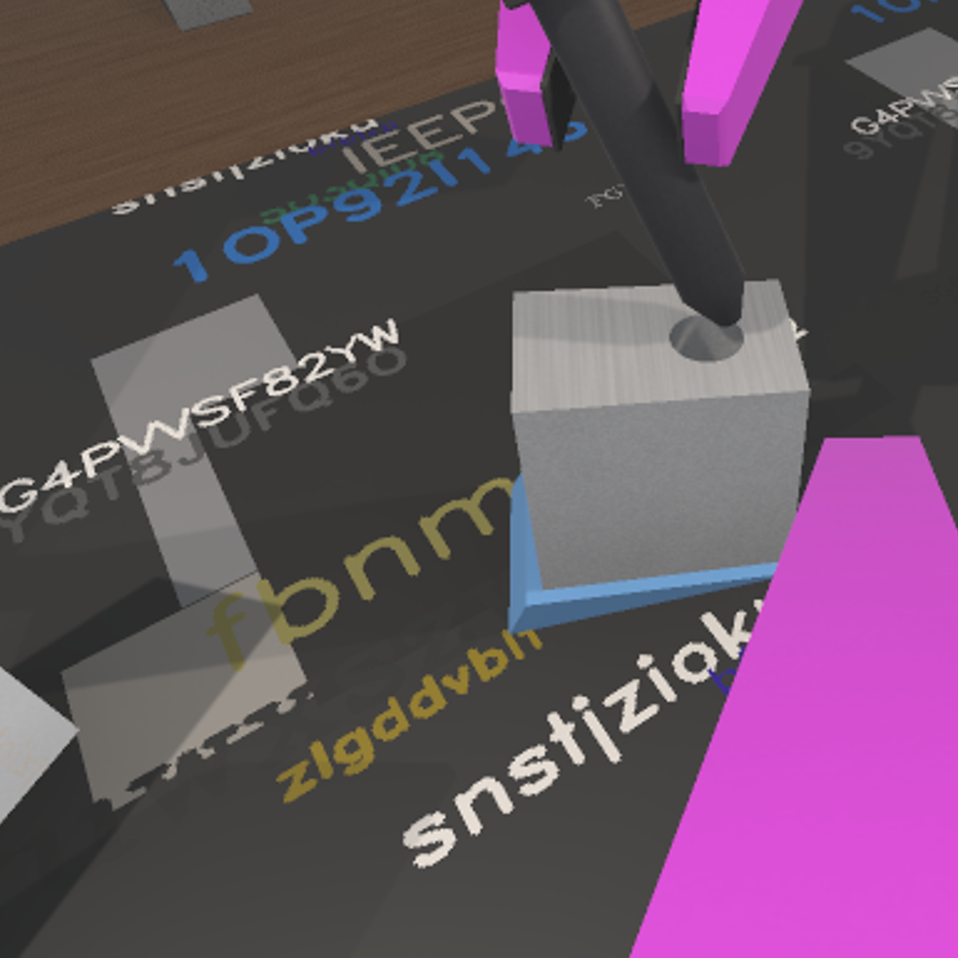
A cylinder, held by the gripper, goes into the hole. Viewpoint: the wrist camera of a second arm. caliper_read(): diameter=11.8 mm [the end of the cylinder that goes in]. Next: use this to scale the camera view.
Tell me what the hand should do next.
Swing the cylinder's tail end 25° right and 13° closer to the camera, pivoting on its tip. Shift the cylinder 3.9 mm left and 2.2 mm closer to the camera. Then push it straight in.
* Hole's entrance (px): [707, 337]
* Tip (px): [730, 320]
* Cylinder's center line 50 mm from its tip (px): [593, 39]
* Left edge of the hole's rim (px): [669, 336]
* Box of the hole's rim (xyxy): [669, 314, 744, 362]
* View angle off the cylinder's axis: 66°
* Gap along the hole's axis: 2.1 mm
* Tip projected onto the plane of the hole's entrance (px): [729, 329]
